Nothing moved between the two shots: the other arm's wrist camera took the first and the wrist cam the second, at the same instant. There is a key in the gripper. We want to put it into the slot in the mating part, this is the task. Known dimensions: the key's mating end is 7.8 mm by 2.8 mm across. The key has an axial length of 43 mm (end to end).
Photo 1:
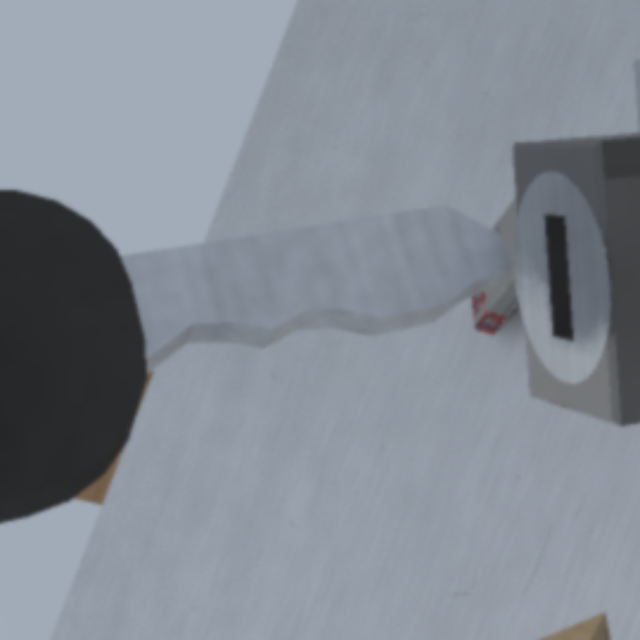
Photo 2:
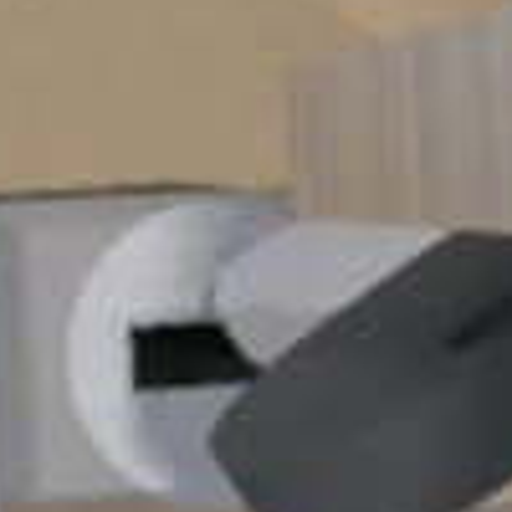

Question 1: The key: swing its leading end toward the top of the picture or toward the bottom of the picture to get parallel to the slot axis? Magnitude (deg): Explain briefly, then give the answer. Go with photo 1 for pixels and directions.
Leading end at (499, 259)
30 mm back along its center line: (28, 343)
If it were straight, that would be at (25, 314)
The difference has a component of 28.7 px toward the bottom of the picture
At about 17.53 px/mm, that's 28.7 / 17.53 = 1.6 mm
Its rear end leans asin(1.6 / 30) = 3° that way, so its leading end points toward the top of the picture
So: down, 3°
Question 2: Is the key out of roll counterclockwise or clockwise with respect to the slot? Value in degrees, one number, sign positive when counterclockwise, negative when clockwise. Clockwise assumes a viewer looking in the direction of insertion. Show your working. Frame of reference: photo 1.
Across its leading end, its midline runs from (494, 244) to (505, 275)
Matched to the slot, that would run from (497, 242) to (502, 277)
So it's rolled about 31° counterclockwise
So: 31
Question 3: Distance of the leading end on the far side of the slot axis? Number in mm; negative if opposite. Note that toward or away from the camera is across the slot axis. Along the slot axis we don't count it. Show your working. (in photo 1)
Photo 1: leading end at (499, 259), slot at (559, 276)
Photo 2: leading end at (254, 282), slot at (216, 352)
Let g be the gap along the axis, d the offset away from photo 1's camera, and s the offset downward in photo 1
s ≈ -1.6 mm
In photo 1 it looks 3.8 mm out along the axis: 0.9 g + 0.44 d = 3.8
In photo 2 it looks -3.5 mm across the axis (down is positive): -0.9 d + 0.44 s = -3.5
Solving: g = 2.7 mm, d = 3.1 mm
So: 3.1
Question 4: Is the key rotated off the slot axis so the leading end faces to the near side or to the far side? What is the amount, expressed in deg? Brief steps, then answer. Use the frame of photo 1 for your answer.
If it were straight, the key would be seen about 66° from end-on
It's seen about 66° from end-on
Its rear end leans 66 - 66 = 0°
So: 0°
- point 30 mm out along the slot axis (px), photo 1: (84, 336)
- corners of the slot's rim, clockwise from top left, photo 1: (544, 214), (565, 215), (574, 341), (553, 336)
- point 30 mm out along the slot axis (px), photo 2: (437, 415)
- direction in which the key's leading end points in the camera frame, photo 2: [-0.18, -0.02, 0.98]
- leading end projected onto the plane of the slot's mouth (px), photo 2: (238, 279)
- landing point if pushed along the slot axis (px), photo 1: (536, 255)
